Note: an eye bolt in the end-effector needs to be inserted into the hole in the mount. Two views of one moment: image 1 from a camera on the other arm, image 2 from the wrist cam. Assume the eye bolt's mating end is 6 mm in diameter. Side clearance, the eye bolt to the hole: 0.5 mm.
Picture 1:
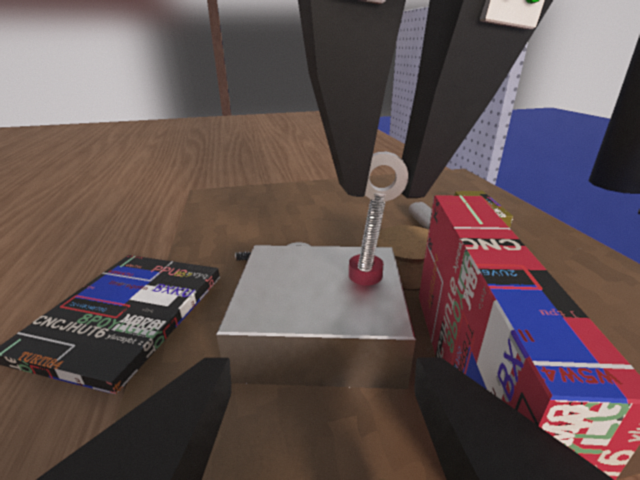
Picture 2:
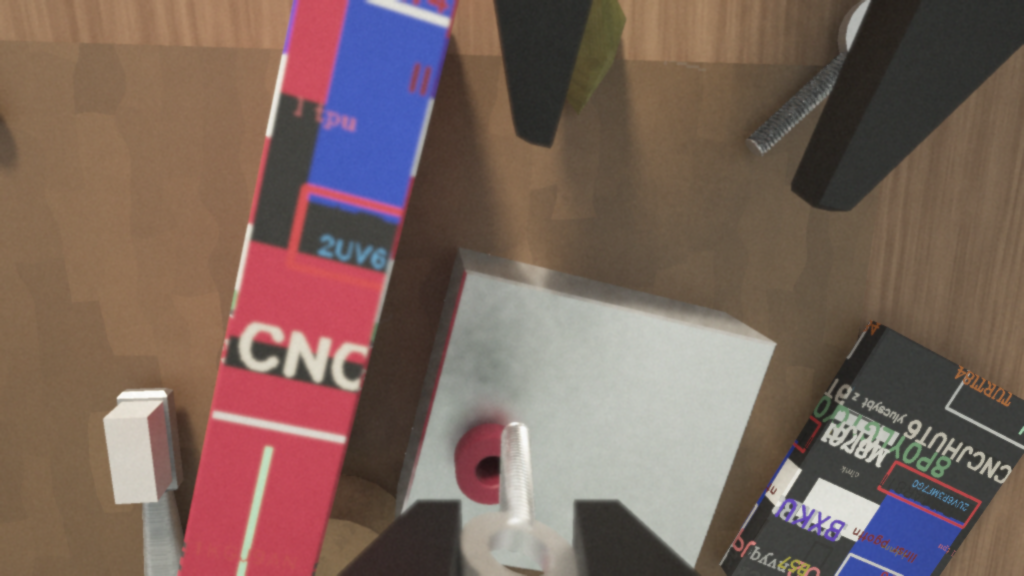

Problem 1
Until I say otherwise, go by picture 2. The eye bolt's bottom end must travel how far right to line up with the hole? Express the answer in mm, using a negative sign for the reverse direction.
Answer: -6.6
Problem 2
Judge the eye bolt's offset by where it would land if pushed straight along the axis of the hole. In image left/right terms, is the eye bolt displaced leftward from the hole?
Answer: No
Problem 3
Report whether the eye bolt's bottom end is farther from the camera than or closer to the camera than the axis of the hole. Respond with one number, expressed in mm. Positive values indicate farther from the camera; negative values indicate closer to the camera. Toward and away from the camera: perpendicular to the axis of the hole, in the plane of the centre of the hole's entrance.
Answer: -9.2
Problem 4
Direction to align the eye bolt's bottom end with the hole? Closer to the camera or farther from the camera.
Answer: farther
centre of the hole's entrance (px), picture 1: (366, 262)
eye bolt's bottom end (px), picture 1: (364, 268)
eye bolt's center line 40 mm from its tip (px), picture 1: (382, 175)
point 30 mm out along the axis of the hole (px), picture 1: (369, 200)
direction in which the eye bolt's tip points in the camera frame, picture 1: [-0.11, 0.89, 0.45]
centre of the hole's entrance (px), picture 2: (492, 471)
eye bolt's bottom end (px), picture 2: (516, 435)
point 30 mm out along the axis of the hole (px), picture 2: (510, 562)
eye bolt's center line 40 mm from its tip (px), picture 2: (517, 563)
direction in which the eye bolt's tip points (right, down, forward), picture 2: [0.00, -0.24, 0.97]
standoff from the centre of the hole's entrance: 4.3 mm
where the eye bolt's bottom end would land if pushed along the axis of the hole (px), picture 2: (513, 425)
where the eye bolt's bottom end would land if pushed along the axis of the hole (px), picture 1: (364, 276)
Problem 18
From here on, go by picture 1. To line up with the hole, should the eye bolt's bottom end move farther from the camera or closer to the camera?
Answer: farther
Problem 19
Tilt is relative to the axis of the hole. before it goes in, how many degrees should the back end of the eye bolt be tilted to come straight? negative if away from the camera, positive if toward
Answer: +3°
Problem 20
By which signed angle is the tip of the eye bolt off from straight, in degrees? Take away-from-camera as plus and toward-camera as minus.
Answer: -3°
